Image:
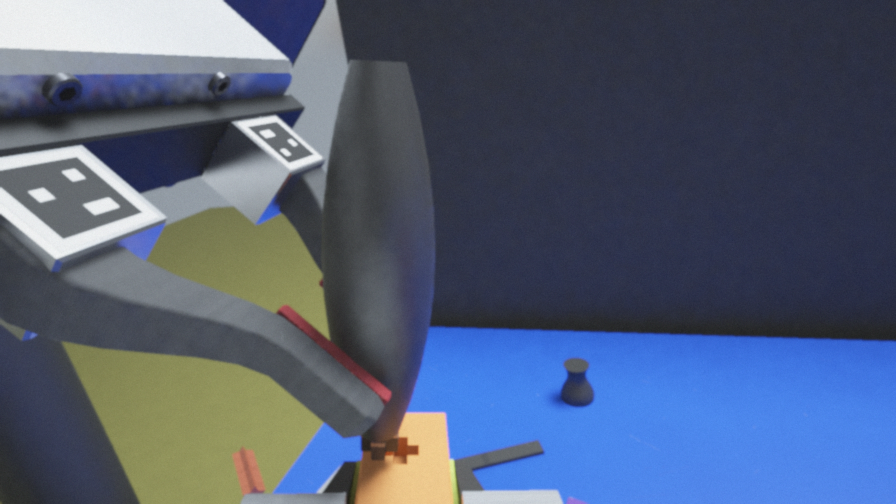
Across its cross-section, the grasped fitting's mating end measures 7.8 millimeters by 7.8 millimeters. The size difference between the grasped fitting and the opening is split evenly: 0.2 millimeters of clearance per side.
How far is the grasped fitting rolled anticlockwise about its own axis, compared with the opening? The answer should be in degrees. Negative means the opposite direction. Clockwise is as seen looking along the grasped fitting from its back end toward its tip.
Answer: -2
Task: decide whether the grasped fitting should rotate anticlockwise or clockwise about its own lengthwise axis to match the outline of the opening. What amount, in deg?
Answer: Anticlockwise, 2°
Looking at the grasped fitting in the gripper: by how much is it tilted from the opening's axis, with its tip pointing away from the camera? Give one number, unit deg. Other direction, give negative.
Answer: 0
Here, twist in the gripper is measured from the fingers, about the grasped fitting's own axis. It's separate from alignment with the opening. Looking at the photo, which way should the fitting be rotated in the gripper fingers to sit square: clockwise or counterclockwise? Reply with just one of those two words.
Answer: clockwise
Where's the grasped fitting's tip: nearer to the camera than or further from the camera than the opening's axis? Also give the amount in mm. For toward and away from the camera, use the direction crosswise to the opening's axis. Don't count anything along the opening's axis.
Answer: Nearer, 3 mm
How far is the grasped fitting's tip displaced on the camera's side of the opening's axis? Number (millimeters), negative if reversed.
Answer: 3
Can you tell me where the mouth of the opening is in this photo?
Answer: [400, 450]
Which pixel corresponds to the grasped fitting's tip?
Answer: [379, 446]
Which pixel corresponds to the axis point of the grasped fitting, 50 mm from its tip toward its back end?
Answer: [379, 222]
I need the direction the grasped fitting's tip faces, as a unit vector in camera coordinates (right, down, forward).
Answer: [-0.04, 0.93, 0.37]
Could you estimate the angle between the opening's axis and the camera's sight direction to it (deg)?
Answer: 46°
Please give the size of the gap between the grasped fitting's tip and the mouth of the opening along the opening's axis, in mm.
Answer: 4 mm
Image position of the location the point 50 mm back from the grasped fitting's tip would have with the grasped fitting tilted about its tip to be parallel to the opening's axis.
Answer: [379, 222]
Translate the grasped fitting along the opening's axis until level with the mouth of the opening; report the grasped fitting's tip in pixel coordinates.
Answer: [380, 461]
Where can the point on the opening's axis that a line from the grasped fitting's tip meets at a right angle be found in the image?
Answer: [400, 435]
